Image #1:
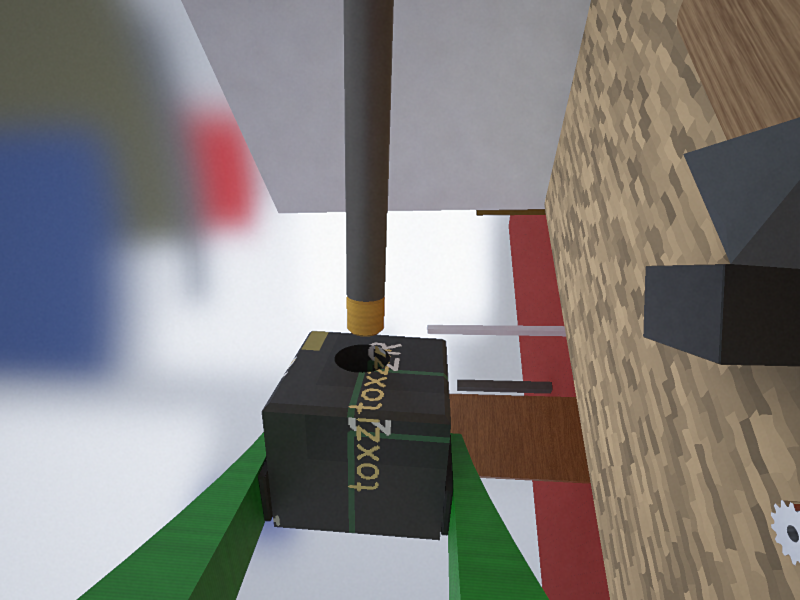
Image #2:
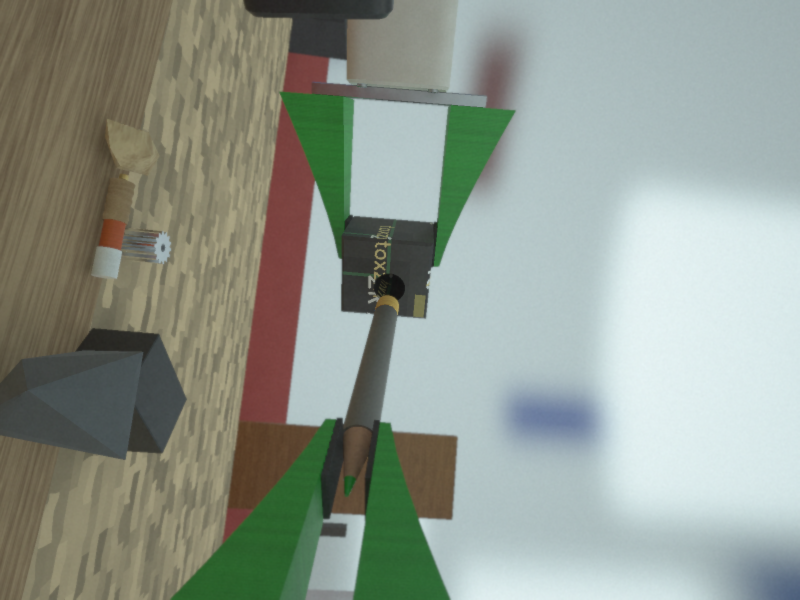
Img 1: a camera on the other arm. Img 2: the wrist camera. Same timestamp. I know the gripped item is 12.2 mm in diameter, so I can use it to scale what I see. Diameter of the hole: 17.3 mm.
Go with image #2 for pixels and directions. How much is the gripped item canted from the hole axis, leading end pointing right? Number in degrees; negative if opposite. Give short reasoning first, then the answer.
Leading end at [387, 304]
50 mm back along its center line: [377, 355]
If it were straight, that would be at [377, 355]
The difference has a component of 0.8 px left
At about 2.31 px/mm, that's 0.8 / 2.31 = 0.3 mm
Its rear end leans asin(0.3 / 50) = 0° that way
Answer: 0
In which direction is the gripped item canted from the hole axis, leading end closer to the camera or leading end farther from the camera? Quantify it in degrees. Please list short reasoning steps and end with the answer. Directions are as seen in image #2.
Leading end at [387, 304]
50 mm back along its center line: [377, 355]
If it were straight, that would be at [377, 355]
The difference has a component of 0.2 px closer to the camera
At about 1.94 px/mm, that's 0.2 / 1.94 = 0.1 mm
Its rear end leans asin(0.1 / 50) = 0° that way
Answer: 0°
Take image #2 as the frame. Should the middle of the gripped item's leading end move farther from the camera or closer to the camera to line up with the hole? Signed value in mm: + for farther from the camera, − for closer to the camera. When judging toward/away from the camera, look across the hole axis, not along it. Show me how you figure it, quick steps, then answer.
Image #2: leading end at [387, 304], hole at [389, 288]
Image #1: leading end at [365, 329], hole at [362, 357]
Let g be the gap along the axis, d the offset away from image #2's camera, and s the offset to the right in image #2
s ≈ 1.1 mm
In image #2 it looks 9.1 mm out along the axis: 0.41 g + 0.91 d - 0.01 s = 9.1
In image #1 it looks 9.1 mm out along the axis: 0.86 g + 0.48 d + 0.14 s = 9.1
Solving: g = 6.4 mm, d = 7.1 mm
Answer: -7.1
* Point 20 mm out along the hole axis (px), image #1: [362, 298]
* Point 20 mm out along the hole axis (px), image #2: [386, 304]
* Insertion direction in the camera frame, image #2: [0.04, -0.42, 0.90]
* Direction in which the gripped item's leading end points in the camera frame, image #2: [0.05, -0.42, 0.91]
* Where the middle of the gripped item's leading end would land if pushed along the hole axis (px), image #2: [388, 299]
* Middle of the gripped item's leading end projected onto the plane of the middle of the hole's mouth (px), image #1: [365, 346]
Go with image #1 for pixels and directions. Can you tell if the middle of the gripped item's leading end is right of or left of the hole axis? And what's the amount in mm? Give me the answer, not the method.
Right, 1.0 mm
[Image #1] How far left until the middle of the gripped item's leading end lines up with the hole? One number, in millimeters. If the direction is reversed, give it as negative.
1.0
